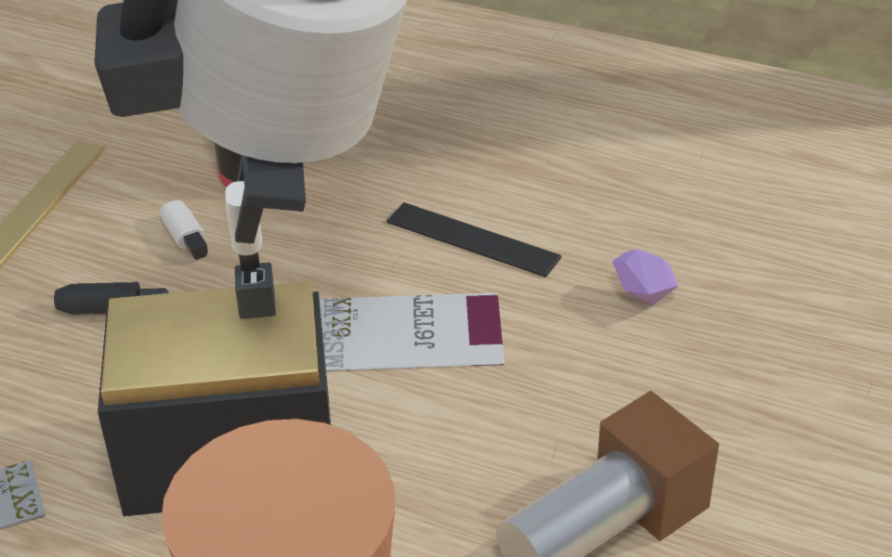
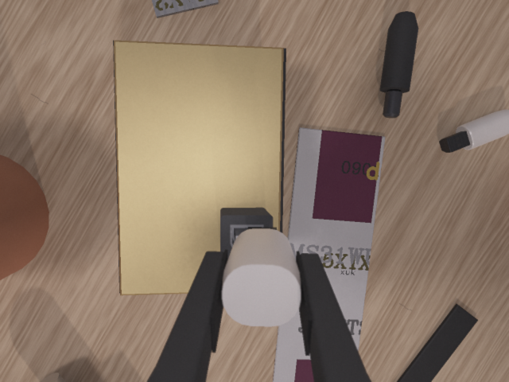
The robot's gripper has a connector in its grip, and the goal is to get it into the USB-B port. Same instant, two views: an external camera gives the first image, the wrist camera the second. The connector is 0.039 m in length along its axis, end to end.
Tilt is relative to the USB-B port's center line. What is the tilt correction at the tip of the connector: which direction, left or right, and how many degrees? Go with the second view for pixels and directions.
Left, 8°

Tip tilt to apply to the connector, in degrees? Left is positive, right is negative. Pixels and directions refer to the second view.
+8°

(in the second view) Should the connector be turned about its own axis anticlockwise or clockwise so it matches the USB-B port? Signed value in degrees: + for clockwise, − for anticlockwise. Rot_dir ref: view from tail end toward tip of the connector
0

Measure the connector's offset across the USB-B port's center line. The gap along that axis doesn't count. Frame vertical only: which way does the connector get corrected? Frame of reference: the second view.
Toward the bottom

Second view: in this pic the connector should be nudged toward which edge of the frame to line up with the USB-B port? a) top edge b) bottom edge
b

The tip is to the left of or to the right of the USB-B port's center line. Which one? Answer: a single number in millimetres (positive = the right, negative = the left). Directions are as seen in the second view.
4.0

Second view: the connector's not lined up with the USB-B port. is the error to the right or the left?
to the right

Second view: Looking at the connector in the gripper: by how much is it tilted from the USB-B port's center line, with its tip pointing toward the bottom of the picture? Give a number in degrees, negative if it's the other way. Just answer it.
0
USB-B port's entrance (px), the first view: [253, 275]
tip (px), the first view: [250, 263]
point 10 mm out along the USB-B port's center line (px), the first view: [250, 256]
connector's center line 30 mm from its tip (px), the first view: [242, 210]
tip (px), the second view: [262, 239]
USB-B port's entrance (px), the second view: [246, 240]
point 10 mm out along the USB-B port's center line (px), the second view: [250, 249]
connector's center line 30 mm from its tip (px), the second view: [261, 276]
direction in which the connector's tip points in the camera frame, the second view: [0.04, -0.09, 1.00]
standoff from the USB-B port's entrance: 3.1 mm
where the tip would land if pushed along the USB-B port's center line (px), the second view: [260, 237]
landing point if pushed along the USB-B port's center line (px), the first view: [251, 269]

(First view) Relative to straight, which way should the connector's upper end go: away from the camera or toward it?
Its upper end should go away from the camera.
